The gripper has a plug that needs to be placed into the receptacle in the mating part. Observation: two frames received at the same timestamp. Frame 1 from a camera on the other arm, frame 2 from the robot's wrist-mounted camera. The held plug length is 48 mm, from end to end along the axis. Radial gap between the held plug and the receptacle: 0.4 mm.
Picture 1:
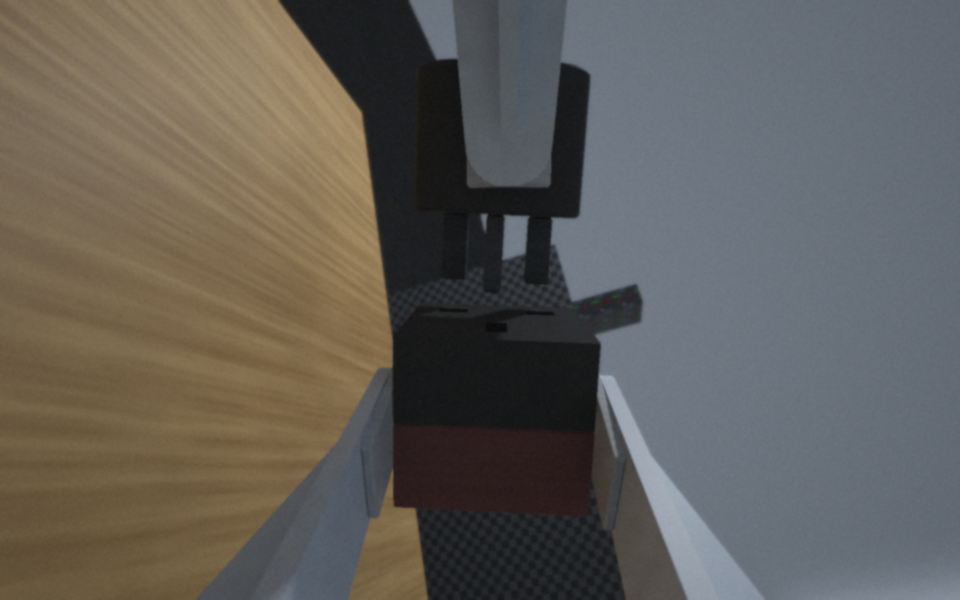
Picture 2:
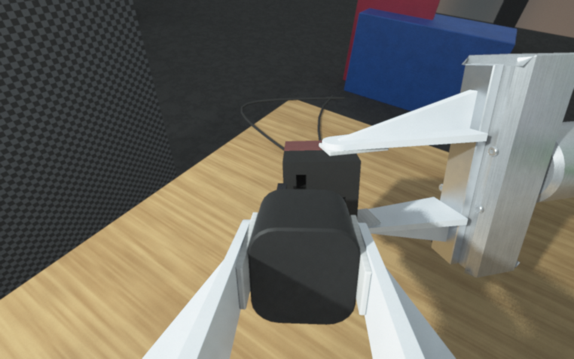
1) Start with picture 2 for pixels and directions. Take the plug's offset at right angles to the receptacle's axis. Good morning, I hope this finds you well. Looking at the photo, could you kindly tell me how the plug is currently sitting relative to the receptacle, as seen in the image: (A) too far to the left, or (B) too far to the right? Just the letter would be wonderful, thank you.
A

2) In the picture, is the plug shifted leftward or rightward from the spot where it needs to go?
It's shifted leftward.
